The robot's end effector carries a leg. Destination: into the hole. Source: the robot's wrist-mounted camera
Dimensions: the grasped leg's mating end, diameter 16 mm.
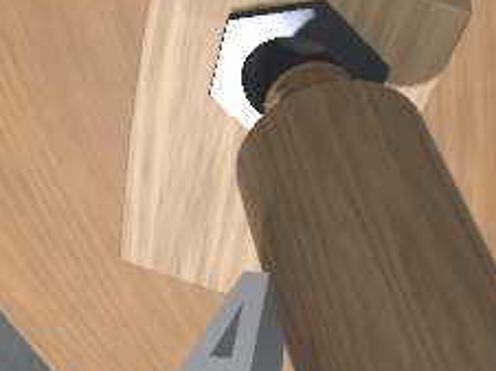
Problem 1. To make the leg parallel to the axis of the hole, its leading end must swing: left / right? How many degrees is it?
Right, 20°

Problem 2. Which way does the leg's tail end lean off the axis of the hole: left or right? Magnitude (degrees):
Right, 20°

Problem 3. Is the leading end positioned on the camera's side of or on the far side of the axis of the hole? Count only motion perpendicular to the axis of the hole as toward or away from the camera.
Camera's side

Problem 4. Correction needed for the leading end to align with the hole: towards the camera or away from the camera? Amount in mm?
Away, 1.5 mm
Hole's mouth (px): (295, 84)
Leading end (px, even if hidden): (310, 99)
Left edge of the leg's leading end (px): (268, 96)
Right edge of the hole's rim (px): (342, 97)
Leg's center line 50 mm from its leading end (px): (415, 362)
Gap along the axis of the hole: 4.9 mm
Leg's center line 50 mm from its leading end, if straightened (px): (253, 367)
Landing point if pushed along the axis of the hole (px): (314, 82)
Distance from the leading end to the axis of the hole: 3.5 mm
